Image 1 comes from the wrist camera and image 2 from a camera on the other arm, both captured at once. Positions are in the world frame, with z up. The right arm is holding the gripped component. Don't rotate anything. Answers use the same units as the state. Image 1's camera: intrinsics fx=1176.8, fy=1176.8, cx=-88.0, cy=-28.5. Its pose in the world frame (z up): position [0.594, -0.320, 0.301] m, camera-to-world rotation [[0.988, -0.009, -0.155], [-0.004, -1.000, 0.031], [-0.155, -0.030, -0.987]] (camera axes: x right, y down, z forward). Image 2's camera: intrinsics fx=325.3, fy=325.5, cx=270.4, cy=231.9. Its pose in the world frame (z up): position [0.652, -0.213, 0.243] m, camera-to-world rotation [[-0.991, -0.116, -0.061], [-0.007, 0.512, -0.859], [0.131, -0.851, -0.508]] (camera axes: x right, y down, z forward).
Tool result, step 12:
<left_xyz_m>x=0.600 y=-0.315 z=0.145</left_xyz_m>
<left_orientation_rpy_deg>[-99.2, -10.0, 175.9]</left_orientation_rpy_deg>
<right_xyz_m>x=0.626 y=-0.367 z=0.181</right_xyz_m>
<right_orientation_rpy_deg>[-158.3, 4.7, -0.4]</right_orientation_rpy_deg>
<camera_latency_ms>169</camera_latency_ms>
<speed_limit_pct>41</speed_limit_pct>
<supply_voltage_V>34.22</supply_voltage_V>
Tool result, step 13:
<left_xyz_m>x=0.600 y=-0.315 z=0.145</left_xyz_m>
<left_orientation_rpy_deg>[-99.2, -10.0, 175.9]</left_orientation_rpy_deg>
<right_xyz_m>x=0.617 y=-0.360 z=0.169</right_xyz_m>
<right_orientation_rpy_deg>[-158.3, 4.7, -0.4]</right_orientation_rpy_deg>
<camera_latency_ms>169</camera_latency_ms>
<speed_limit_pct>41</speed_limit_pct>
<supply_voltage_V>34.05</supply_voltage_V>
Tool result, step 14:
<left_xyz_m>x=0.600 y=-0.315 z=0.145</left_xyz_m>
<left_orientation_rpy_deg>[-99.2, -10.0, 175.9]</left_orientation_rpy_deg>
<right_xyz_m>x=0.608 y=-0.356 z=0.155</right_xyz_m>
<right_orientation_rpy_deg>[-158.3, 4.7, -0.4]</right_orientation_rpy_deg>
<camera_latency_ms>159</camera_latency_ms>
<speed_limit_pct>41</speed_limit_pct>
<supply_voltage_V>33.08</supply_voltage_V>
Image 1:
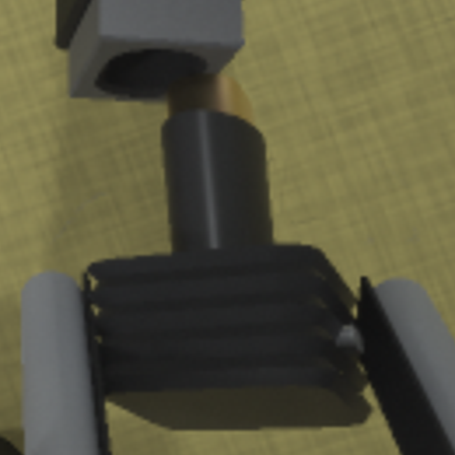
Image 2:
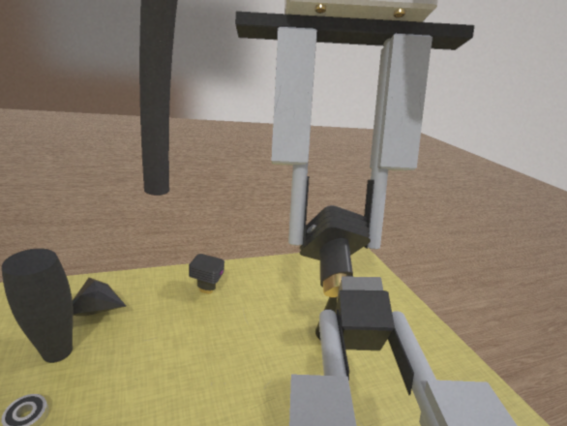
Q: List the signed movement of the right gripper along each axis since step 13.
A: x=-0.009 y=0.004 z=-0.014
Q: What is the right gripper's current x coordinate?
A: 0.608
